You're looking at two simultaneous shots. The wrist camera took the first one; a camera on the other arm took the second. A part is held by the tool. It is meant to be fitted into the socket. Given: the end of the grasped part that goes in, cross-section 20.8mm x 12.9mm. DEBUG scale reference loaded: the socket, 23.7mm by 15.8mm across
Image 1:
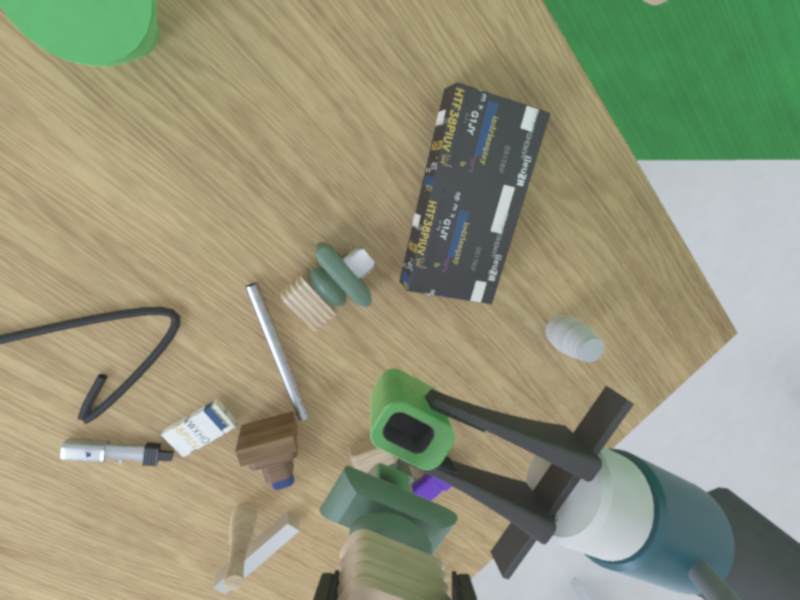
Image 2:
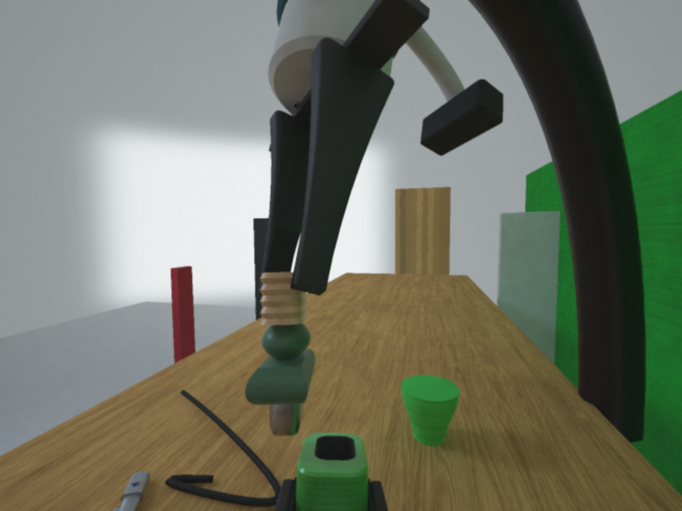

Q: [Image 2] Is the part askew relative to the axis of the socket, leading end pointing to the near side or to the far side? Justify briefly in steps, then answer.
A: If it were straight, the part would be seen about 71° from end-on
It's seen about 69° from end-on
Its tail end leans 71 - 69 = 2° to the near side, so its leading end points to the far side
Answer: far side
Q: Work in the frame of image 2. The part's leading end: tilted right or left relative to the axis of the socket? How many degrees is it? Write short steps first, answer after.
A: Leading end at [287, 427]
50 mm back along its center line: [286, 309]
If it were straight, that would be at [292, 309]
The difference has a component of 5.8 px left
At about 2.25 px/mm, that's 5.8 / 2.25 = 2.6 mm
Its tail end leans asin(2.6 / 50) = 3° that way, so its leading end points right
Answer: 3° right
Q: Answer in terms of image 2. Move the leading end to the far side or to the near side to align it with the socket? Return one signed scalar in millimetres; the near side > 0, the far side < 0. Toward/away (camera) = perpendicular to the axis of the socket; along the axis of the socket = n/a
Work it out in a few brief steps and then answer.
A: Image 2: leading end at [287, 427], socket at [335, 447]
Image 1: leading end at [387, 476], socket at [408, 433]
Let g be the gap along the axis, d the offset away from image 2's camera, and s the offset to the right in image 2
s ≈ -20.8 mm
In image 2 it looks 6.9 mm out along the axis: 0.93 g + 0.37 d + 0.02 s = 6.9
In image 1 it looks -13.3 mm across the axis (right is positive): -0.82 d + 0.58 s = -13.3
Solving: g = 7.3 mm, d = 1.5 mm
Answer: 1.5
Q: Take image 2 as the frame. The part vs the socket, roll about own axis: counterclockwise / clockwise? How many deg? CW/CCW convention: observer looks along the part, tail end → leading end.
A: 1° counterclockwise
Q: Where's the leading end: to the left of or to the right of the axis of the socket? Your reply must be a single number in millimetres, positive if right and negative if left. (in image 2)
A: -20.8
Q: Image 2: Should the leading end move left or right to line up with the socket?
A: right
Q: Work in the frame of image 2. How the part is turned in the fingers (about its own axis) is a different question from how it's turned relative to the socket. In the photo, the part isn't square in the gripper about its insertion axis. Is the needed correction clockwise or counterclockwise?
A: Counterclockwise
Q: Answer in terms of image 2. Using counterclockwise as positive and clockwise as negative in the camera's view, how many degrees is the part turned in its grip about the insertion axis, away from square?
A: -29°
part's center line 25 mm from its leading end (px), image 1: [390, 517]
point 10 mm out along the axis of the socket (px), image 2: [336, 422]
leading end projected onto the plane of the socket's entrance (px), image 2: [286, 445]
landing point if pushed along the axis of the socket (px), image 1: [386, 466]
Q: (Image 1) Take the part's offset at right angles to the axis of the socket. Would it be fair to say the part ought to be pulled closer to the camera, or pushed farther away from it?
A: pulled
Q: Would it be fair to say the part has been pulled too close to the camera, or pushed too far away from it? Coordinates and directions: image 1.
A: pushed
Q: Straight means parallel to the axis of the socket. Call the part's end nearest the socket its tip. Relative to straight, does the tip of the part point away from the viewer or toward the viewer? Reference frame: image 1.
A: toward
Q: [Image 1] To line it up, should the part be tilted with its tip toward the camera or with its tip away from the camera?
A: Tilt it 4° with its tip away from the camera.
